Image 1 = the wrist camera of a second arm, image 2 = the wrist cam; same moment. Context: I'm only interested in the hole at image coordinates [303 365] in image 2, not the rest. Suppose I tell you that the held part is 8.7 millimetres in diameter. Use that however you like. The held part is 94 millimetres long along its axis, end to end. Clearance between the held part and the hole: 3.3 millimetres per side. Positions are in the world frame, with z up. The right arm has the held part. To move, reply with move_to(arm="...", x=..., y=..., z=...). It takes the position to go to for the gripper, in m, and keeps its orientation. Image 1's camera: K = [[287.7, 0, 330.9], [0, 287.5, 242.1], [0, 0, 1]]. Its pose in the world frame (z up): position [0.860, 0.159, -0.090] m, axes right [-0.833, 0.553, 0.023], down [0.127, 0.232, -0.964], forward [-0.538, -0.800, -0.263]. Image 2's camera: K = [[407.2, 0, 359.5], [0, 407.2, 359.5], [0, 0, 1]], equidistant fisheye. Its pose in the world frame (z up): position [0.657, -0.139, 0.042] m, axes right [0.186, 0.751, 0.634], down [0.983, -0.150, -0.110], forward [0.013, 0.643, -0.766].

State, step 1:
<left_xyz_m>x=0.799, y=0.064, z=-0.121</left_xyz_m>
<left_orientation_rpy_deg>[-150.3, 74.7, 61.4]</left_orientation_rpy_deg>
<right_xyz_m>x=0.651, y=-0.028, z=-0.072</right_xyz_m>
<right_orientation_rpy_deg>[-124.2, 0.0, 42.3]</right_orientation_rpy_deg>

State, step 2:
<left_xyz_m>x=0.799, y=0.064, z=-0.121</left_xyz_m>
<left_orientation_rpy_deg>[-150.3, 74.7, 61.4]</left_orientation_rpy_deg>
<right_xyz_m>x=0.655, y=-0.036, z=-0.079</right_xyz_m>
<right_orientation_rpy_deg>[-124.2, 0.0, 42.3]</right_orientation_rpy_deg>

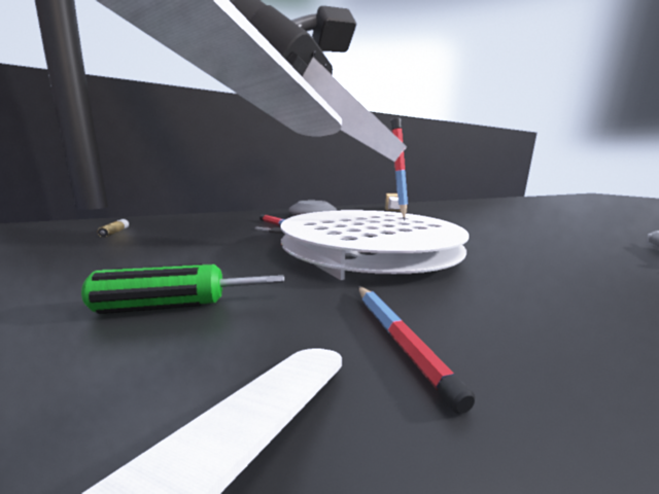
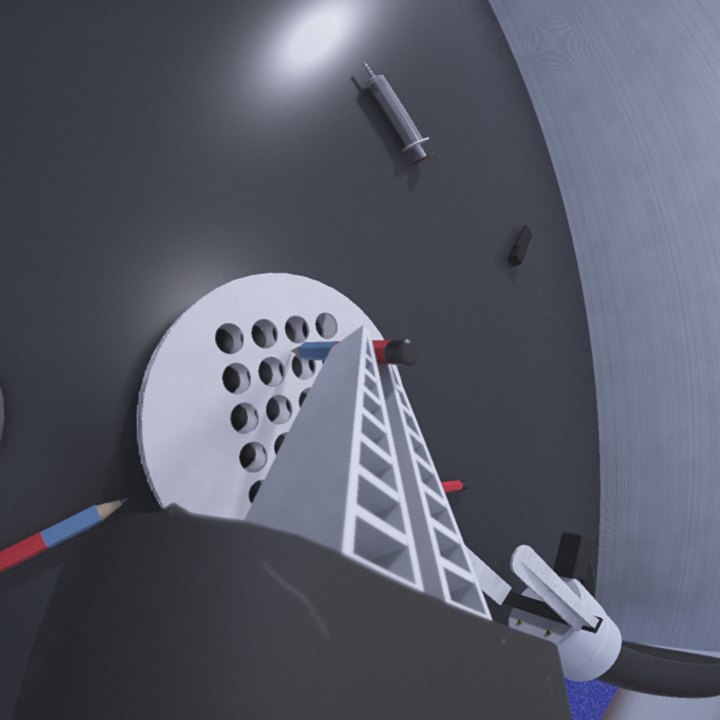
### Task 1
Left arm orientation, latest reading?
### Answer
[-150.3, 74.7, 61.4]
